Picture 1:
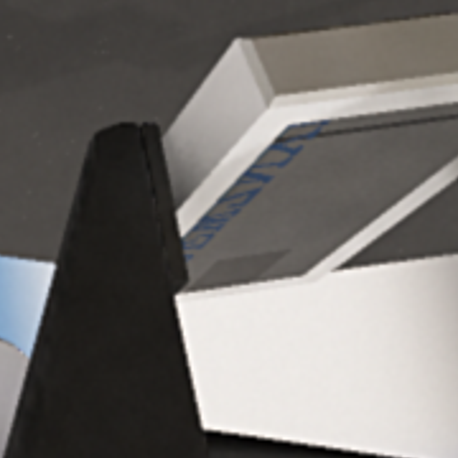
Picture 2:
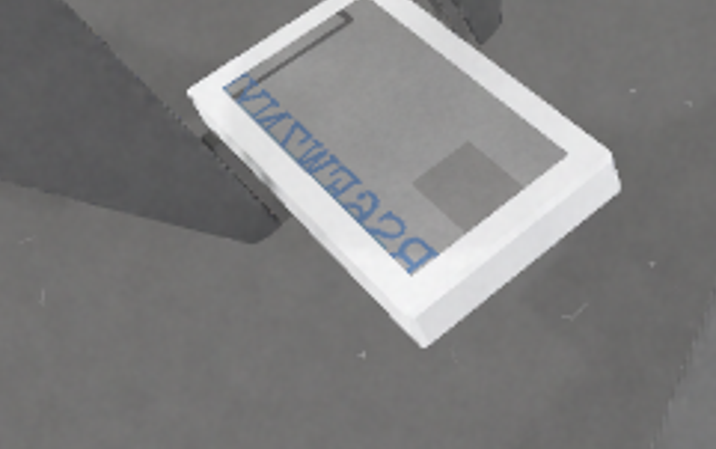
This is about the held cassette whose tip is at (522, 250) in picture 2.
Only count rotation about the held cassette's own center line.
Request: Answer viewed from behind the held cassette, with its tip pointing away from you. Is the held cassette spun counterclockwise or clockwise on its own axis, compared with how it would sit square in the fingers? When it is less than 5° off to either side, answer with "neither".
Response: counterclockwise
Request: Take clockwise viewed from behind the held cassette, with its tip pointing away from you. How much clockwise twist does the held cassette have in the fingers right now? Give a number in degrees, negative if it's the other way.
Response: -9.0
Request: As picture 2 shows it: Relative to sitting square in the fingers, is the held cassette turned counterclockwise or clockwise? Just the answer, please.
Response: clockwise
